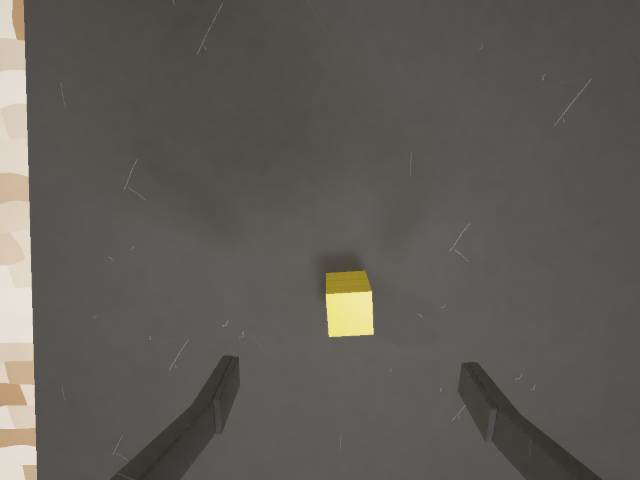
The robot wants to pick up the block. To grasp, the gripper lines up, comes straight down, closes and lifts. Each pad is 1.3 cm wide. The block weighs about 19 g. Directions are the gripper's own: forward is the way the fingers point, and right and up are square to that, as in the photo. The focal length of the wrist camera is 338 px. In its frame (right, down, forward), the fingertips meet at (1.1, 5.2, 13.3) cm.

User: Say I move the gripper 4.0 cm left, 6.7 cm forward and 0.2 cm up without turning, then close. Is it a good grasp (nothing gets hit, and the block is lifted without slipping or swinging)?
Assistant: No.

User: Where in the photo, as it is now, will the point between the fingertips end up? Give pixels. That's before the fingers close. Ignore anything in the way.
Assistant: (272, 295)

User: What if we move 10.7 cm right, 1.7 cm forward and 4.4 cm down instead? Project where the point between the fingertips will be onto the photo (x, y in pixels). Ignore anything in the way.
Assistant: (572, 439)

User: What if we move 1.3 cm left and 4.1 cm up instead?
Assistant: (316, 273)

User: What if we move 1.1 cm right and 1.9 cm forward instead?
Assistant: (371, 347)

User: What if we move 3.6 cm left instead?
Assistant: (256, 371)
